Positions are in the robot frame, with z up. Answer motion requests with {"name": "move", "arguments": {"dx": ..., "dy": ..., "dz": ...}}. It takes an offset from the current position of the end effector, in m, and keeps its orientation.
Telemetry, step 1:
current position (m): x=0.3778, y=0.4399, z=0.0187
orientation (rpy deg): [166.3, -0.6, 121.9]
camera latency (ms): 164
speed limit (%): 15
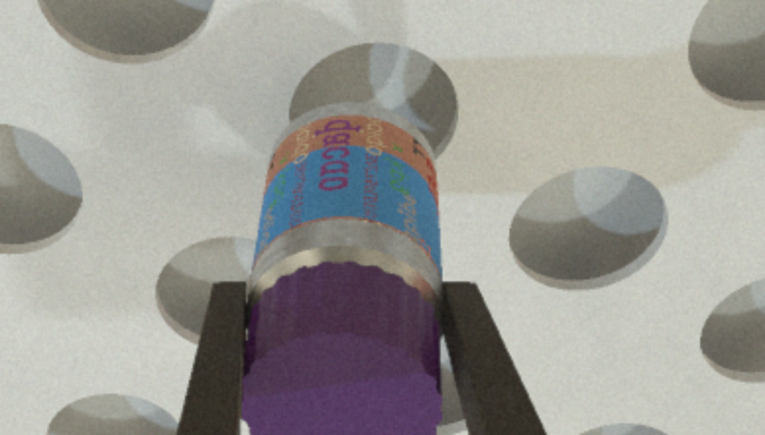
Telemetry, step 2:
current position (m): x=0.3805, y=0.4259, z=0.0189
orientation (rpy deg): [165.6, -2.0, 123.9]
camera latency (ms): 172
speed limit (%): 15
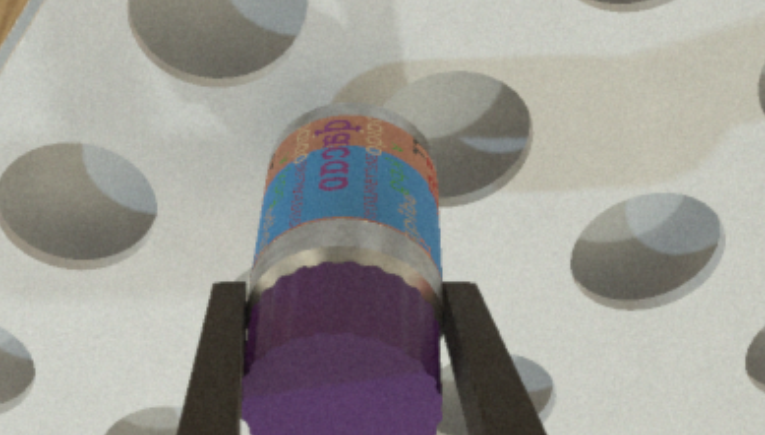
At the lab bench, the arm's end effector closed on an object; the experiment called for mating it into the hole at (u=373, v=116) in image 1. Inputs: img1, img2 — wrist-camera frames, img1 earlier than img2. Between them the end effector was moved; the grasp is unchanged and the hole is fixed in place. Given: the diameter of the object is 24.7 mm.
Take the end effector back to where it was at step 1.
{"name": "move", "arguments": {"dx": -0.0027, "dy": 0.0140, "dz": -0.0002}}

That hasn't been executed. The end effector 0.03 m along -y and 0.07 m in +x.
{"name": "move", "arguments": {"dx": 0.0700, "dy": -0.0300, "dz": 0.0000}}
